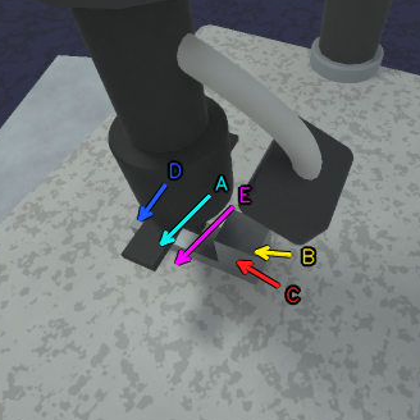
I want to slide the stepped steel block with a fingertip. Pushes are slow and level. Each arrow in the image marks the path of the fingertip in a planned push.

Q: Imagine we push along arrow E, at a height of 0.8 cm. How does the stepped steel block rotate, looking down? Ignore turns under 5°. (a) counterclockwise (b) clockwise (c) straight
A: a
